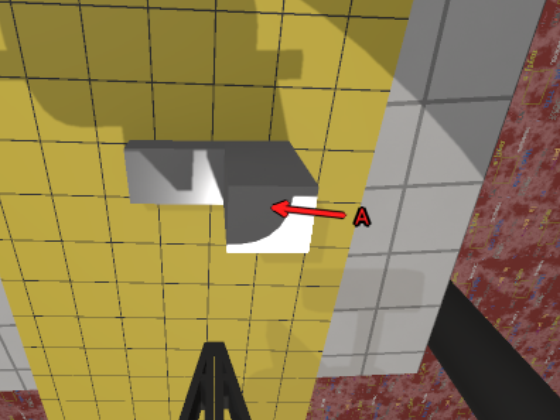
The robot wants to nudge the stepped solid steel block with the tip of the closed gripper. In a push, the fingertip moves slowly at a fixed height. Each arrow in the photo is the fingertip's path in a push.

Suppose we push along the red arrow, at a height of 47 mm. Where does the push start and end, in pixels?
From (343, 215) to (274, 207)

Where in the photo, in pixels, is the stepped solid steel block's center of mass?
(237, 185)

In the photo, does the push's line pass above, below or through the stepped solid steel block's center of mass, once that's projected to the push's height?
Through it

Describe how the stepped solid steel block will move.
It slides along with almost no turn.
